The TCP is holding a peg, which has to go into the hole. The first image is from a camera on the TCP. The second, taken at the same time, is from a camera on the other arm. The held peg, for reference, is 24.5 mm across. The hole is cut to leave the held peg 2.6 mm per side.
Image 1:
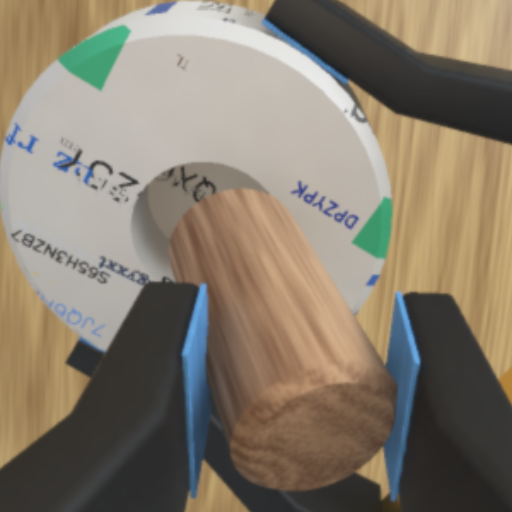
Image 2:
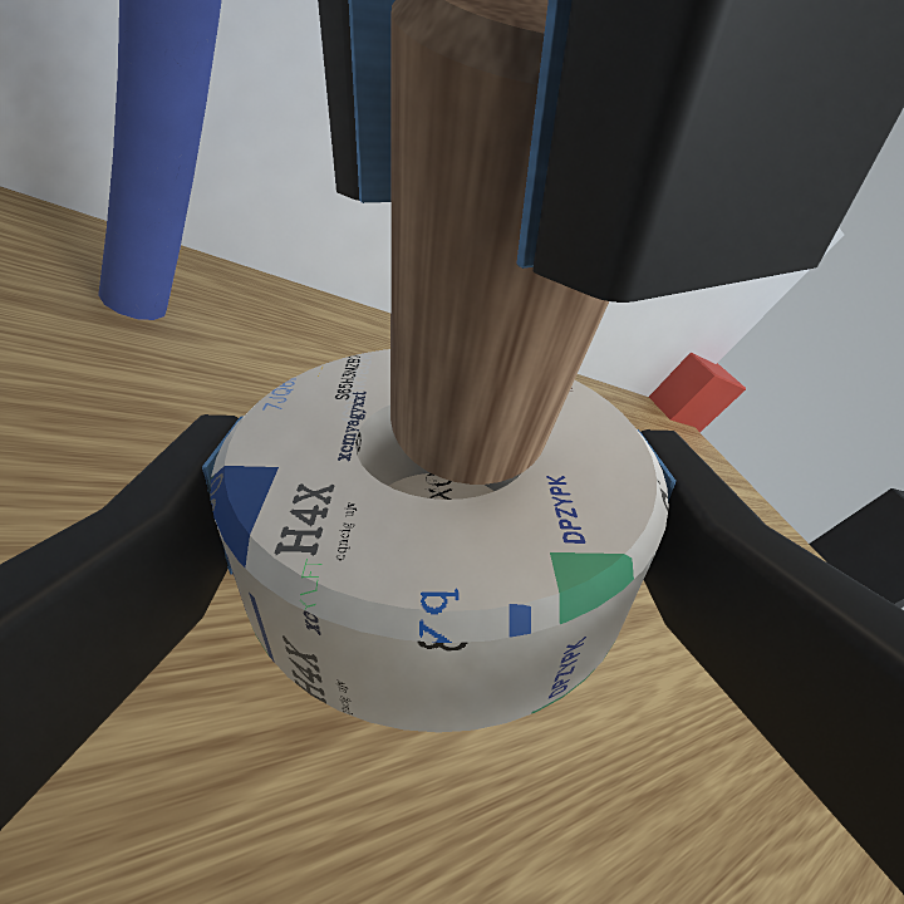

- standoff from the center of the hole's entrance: 5.8 mm
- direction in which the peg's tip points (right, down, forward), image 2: [-0.10, 0.57, 0.81]
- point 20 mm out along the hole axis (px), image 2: [449, 329]
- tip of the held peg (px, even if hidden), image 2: [468, 424]
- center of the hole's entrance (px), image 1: [208, 235]
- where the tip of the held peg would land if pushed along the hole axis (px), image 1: [234, 230]
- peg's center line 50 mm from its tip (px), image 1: [322, 435]
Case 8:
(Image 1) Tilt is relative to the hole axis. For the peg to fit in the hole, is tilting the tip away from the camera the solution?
Yes
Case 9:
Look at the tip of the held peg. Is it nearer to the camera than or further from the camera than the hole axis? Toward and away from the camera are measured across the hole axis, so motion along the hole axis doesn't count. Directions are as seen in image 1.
nearer
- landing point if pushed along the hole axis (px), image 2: [466, 453]
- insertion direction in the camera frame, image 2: [-0.05, 0.80, 0.60]
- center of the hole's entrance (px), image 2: [443, 440]
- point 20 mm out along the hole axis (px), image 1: [198, 284]
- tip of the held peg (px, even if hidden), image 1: [232, 242]
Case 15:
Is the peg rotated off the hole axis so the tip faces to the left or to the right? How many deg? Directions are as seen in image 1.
left, 17.6 degrees
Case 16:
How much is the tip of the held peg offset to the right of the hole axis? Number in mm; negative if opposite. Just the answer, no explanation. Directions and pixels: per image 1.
4.7
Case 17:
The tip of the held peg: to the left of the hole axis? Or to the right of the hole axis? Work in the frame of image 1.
right
